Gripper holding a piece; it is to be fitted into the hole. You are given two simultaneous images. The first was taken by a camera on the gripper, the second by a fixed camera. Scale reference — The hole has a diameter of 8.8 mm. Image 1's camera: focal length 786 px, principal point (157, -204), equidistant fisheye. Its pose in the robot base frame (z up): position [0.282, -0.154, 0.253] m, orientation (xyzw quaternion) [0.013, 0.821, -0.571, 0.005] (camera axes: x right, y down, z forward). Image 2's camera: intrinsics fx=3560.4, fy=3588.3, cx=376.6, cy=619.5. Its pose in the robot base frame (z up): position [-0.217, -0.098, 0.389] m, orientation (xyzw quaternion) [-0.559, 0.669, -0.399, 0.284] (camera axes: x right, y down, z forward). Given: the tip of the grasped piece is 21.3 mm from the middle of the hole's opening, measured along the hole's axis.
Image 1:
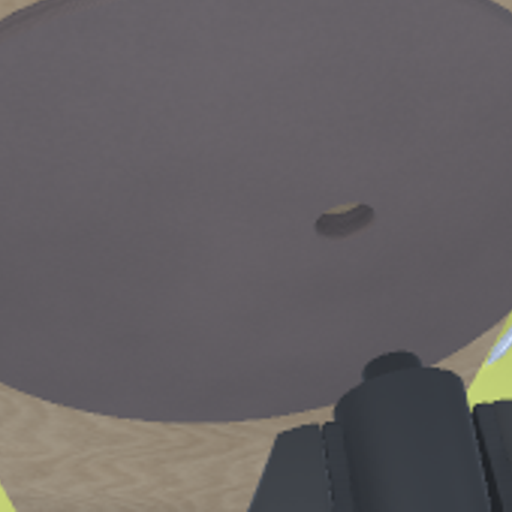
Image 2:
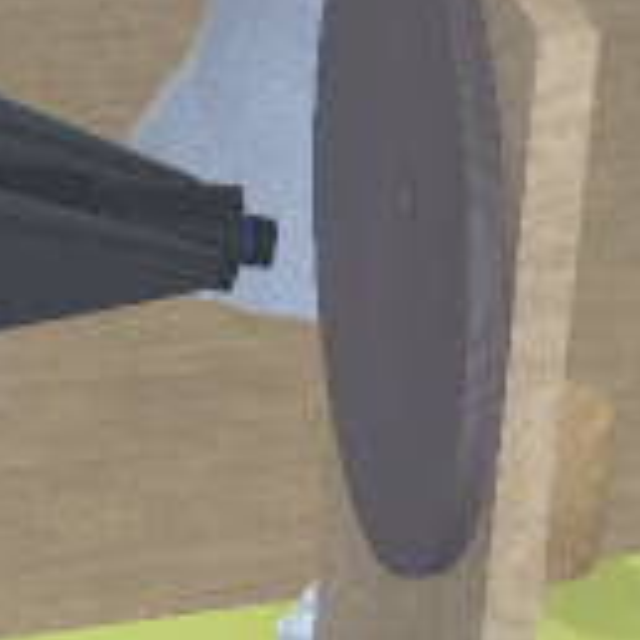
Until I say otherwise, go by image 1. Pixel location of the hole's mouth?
(345, 223)
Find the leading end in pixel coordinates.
(391, 367)
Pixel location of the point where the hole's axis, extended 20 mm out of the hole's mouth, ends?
(374, 342)
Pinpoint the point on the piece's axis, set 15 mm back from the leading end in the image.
(412, 463)
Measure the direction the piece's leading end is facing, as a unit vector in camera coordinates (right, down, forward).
[0.04, -0.22, 0.97]
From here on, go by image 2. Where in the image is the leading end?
(271, 243)
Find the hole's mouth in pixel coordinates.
(408, 197)
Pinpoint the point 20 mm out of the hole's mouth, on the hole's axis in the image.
(278, 201)
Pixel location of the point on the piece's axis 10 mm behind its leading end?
(206, 236)
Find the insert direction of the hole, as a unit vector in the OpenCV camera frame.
[0.97, -0.06, 0.22]
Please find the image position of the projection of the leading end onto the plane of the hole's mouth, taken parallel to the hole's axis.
(410, 238)
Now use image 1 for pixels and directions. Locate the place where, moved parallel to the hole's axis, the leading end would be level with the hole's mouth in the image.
(359, 243)
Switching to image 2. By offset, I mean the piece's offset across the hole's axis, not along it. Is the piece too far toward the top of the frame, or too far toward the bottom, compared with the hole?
Too far toward the bottom
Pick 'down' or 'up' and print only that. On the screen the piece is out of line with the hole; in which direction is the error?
down
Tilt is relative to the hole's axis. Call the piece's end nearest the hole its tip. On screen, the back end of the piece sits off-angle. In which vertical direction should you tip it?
Down
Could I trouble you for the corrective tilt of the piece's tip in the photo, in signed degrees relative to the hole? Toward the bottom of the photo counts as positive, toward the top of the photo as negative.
-8°
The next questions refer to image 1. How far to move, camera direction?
6.0 mm toward the camera.
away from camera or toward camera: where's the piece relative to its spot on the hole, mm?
away from camera, 6.0 mm
